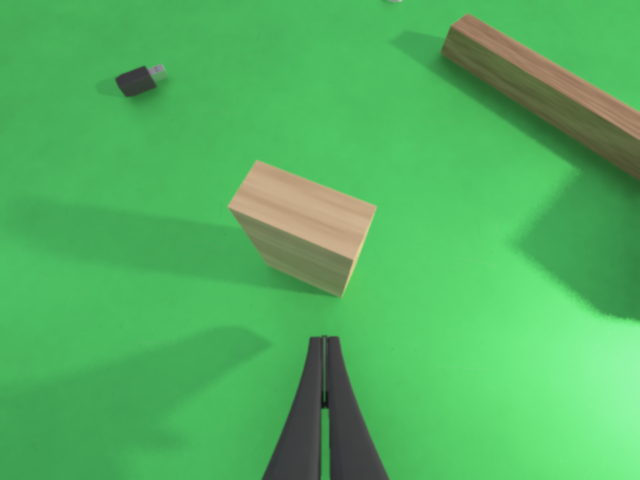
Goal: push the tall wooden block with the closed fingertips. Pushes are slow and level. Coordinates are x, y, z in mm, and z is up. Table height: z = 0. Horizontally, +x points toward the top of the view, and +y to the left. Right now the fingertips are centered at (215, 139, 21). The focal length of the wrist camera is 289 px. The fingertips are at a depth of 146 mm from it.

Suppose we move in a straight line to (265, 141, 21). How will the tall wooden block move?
It slides, and turns counterclockwise by about 35° (seen from above).

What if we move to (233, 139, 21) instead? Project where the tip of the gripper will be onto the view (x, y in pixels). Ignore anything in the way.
(324, 307)

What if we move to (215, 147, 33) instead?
(306, 343)

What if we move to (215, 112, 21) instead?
(378, 343)

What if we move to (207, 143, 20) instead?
(315, 361)

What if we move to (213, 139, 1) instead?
(324, 348)
